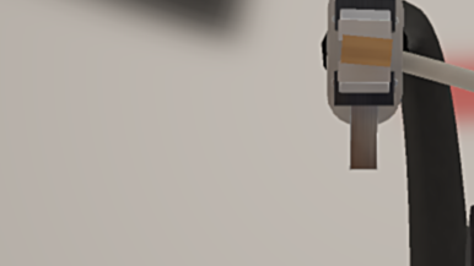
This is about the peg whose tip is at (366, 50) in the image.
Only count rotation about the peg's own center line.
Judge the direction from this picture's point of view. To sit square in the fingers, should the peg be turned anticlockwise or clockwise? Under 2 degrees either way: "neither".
Anticlockwise
